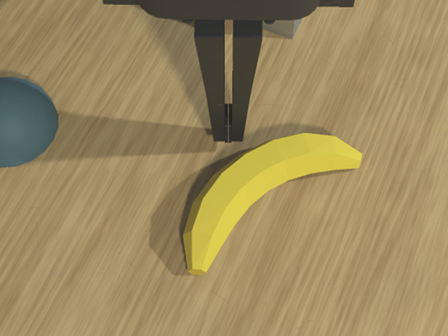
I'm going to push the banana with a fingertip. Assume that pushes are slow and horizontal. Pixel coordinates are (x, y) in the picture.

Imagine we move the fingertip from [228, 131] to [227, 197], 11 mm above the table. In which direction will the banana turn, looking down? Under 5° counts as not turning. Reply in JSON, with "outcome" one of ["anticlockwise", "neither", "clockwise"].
{"outcome": "anticlockwise"}
